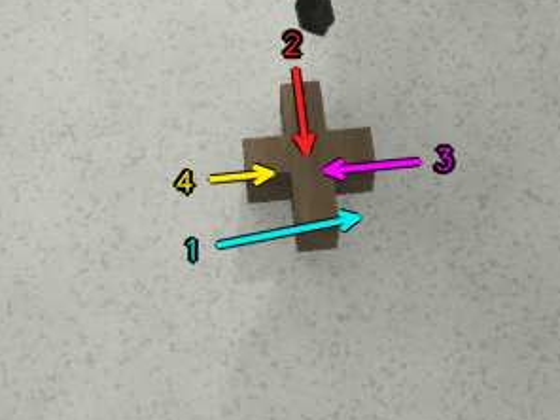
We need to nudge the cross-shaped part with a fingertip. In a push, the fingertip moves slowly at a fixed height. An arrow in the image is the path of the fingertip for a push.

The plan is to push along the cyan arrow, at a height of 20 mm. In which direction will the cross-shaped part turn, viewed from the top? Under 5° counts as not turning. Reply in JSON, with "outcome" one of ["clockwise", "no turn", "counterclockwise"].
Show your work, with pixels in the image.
The push goes from [218, 245] to [356, 217].
In the image, it goes mostly right.
The center of mass is at [308, 165].
The push's line passes below the center of mass.
Pushing right, below the center of mass, turns it counterclockwise.
Answer: {"outcome": "counterclockwise"}
